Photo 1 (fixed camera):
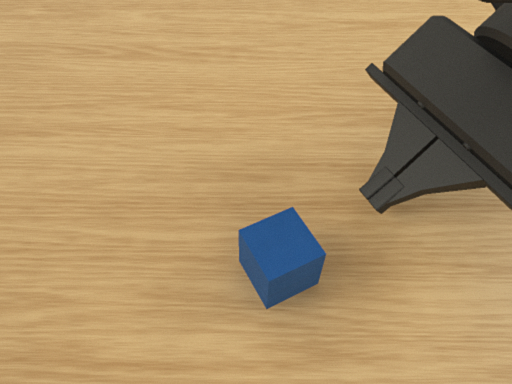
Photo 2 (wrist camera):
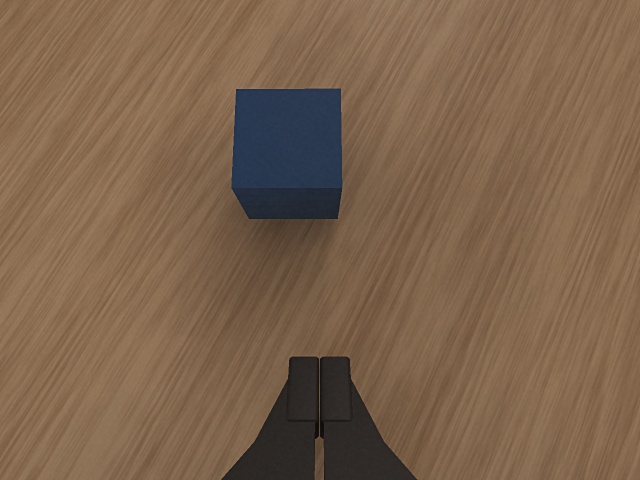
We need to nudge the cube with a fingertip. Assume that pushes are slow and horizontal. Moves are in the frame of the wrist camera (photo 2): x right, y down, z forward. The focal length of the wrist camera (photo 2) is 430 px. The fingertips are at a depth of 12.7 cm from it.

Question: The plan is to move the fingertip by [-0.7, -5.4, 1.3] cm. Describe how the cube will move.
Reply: It slides along with almost no turn.

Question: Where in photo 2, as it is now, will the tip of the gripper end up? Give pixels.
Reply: [297, 189]

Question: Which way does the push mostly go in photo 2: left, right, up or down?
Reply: up

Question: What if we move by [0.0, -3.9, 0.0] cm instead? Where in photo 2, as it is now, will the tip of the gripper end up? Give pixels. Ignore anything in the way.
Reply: [319, 232]

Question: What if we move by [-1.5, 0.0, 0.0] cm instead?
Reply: [268, 365]
